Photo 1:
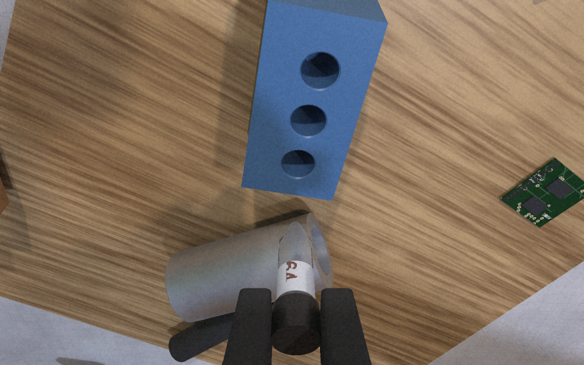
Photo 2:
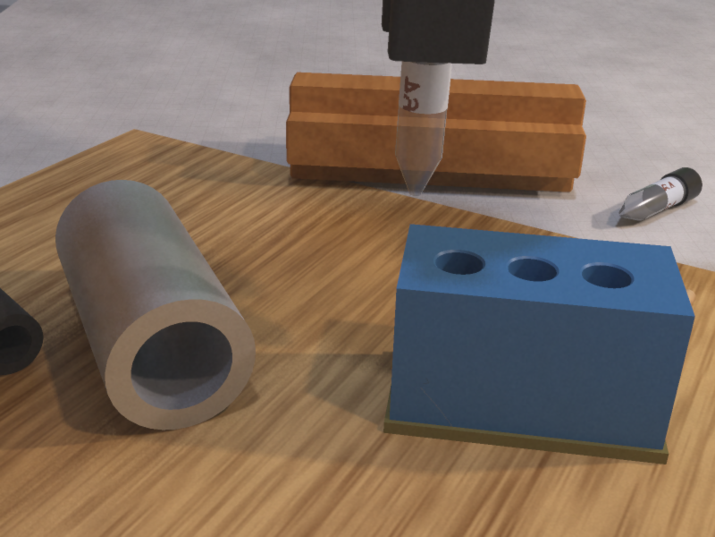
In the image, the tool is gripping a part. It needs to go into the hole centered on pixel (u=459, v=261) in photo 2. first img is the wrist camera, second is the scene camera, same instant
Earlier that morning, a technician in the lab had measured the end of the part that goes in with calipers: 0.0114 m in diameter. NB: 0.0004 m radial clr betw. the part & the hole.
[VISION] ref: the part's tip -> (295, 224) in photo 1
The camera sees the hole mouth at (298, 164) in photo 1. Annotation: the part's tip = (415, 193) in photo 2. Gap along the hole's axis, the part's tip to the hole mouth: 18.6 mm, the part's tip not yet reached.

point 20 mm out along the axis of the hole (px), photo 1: (297, 200)
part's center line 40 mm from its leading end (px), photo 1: (296, 320)
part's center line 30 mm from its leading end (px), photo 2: (425, 74)
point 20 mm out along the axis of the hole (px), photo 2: (465, 190)
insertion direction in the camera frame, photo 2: [-0.02, 0.87, 0.49]
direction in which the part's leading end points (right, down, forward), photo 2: [-0.05, 0.87, 0.50]
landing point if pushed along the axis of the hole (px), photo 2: (411, 260)
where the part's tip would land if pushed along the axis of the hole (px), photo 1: (295, 190)
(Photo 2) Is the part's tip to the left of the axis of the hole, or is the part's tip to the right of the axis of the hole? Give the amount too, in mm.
left, 12.3 mm
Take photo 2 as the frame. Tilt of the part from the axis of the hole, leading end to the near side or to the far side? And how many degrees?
far side, 1 degree
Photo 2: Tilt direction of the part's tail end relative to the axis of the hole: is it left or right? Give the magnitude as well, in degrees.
right, 2 degrees
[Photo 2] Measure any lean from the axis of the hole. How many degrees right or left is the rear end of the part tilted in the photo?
2° right.
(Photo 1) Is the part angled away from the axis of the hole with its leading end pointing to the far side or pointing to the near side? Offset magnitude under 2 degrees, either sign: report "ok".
ok
